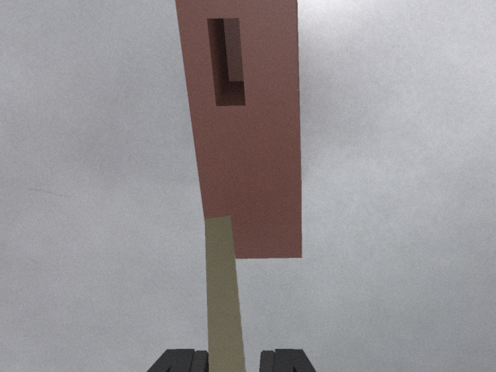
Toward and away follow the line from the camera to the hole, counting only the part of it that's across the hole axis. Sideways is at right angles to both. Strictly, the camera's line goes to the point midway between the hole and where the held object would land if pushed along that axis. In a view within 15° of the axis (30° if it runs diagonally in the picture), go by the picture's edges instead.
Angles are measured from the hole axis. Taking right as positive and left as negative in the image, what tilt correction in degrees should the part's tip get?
15°

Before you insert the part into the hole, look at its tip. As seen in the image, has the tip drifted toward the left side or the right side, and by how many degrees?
The left side, 15 degrees

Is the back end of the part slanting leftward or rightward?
It slants rightward.

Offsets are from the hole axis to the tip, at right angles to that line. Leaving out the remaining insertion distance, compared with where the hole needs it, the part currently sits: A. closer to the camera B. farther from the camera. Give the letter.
B

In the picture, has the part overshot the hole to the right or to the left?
It has overshot to the right.

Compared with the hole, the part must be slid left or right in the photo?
Left

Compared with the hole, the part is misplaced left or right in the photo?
Right

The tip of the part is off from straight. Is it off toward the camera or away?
toward

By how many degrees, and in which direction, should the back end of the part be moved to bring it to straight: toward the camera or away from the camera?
8°, toward the camera

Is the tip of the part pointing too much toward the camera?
Yes
